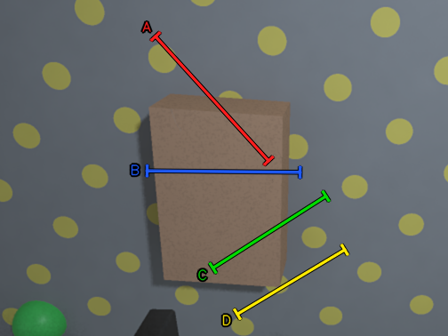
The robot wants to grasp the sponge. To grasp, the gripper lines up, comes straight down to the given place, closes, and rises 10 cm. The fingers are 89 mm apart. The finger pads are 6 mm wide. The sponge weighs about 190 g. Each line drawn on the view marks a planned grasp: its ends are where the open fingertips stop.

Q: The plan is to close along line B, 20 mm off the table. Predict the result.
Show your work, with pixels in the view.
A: Open fingertips: (147, 170) and (300, 172)
Way in: clear.
The fingers overlap it by 11 mm from their tips.
Width at the pads: 70 mm
Once gripped, the pads press on it head-on.
Weight: about 190 g
Center of mass: (226, 192), 16 mm horizontally from the middle of where it's gripped
The pads can hold that.
Answer: It's held firmly, and lifts cleanly.
